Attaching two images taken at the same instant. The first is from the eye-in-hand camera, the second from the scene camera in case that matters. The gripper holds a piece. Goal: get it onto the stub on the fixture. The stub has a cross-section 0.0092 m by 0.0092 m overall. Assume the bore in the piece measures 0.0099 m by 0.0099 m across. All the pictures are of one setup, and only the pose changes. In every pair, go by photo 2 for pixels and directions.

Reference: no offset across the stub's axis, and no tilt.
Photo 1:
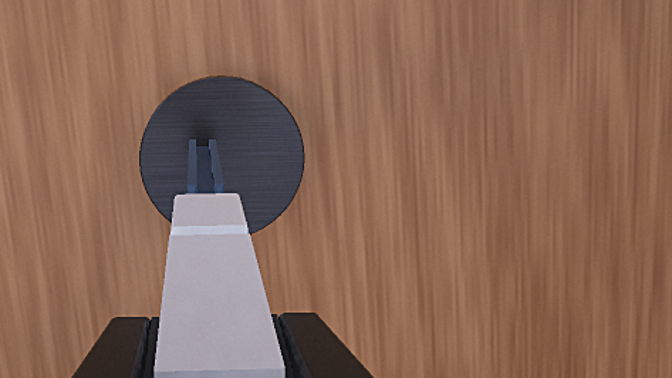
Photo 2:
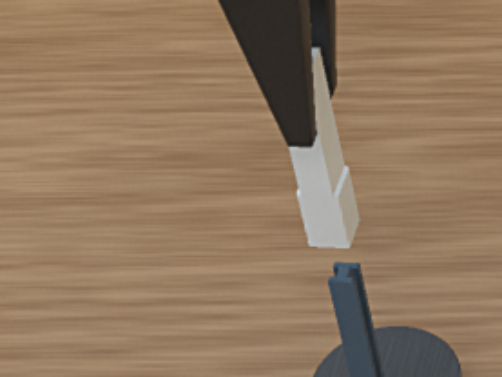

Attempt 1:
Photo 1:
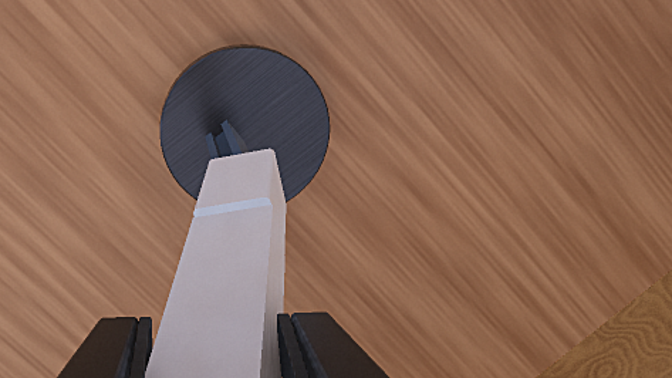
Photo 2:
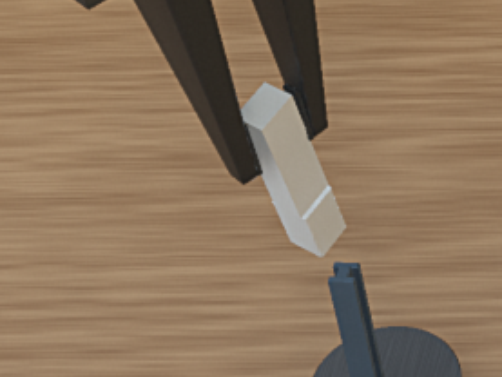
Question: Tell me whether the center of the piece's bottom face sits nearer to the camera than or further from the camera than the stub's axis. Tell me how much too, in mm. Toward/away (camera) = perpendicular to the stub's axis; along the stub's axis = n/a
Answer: 6.4 mm further
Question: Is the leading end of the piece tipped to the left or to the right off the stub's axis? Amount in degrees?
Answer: 6° right
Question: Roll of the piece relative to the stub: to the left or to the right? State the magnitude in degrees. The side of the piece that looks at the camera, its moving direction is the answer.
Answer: 25° left
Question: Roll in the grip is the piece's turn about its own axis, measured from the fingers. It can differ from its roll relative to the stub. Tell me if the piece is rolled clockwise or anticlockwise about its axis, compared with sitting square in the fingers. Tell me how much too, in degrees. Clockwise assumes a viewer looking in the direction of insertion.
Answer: 13° anticlockwise
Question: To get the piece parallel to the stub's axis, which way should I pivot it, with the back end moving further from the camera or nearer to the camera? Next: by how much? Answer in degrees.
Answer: 12° further
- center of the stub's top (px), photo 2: x=343, y=271
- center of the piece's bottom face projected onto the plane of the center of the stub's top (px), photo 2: x=325, y=262
